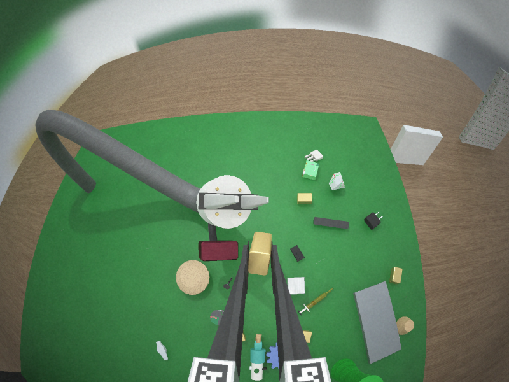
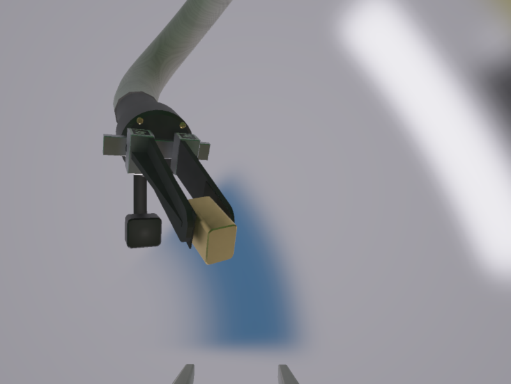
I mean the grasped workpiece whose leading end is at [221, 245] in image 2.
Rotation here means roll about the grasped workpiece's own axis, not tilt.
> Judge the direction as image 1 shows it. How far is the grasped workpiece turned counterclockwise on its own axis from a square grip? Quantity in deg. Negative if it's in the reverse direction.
-6
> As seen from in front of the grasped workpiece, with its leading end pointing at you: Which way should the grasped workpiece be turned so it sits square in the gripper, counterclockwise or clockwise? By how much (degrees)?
clockwise, 6°
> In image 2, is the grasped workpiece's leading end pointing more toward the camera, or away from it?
toward
